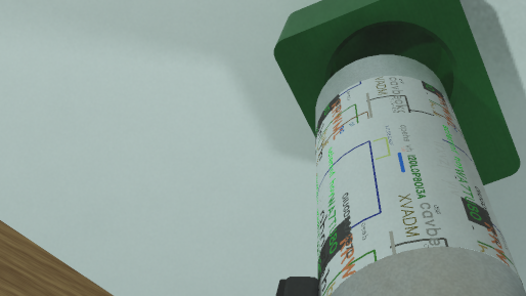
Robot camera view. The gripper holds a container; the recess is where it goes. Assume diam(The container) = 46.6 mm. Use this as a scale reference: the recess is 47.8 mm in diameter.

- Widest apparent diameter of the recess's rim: 125 px
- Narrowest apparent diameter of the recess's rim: 113 px
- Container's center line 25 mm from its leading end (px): x=390, y=156
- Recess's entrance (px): x=392, y=85
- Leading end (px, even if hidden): x=381, y=108
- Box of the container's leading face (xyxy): [321, 56, 439, 154]
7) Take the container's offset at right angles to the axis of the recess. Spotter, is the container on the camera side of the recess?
No
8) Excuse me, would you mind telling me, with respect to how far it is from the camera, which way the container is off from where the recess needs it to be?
Too far from the camera
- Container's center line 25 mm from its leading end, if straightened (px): x=384, y=146
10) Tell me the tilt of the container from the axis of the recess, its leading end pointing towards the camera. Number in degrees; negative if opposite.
10
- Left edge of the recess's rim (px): x=330, y=91
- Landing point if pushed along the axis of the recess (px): x=379, y=89
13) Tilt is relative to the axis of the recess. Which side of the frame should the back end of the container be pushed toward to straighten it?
Left
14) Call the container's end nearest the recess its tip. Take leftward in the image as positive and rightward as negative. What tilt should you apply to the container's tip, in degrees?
-4°
